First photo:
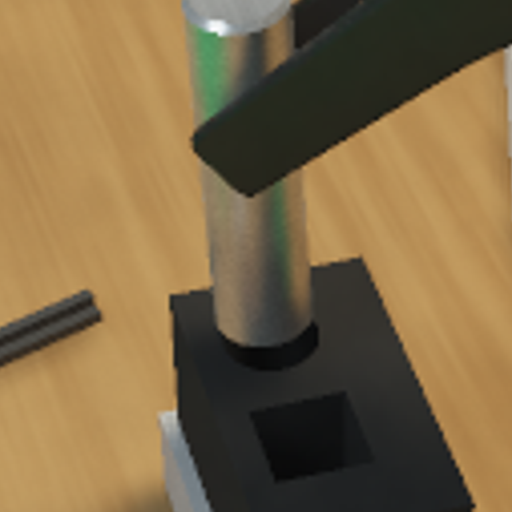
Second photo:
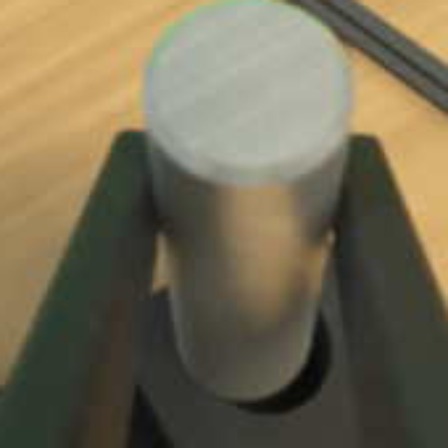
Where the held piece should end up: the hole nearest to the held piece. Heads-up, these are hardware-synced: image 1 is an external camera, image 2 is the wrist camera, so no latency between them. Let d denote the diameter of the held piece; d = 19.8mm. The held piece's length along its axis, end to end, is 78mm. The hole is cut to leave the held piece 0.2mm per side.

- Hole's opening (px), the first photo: (270,336)
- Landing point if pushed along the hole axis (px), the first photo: (265,349)
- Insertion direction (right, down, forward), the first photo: [-0.01, 0.63, 0.77]
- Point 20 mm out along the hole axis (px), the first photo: (268,263)
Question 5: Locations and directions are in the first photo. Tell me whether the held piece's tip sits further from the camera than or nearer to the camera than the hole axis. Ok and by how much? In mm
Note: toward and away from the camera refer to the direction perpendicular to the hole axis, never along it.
Nearer, 4 mm
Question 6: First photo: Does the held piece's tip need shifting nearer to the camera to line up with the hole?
No
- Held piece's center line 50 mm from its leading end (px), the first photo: (246,119)
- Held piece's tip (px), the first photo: (264,317)
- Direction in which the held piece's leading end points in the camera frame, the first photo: [0.03, 0.64, 0.77]
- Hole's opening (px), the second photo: (267,348)
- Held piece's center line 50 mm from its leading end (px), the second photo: (246,200)
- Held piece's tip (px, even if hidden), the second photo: (243,334)
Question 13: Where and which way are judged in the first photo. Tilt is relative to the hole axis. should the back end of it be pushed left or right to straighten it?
right
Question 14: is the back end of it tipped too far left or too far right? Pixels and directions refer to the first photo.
left
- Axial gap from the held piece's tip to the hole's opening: 9 mm
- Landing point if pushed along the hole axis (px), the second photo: (243,348)
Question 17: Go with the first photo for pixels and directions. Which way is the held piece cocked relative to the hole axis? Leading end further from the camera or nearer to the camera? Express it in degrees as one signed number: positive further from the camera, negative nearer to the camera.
-1
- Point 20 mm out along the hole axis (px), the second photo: (270,313)
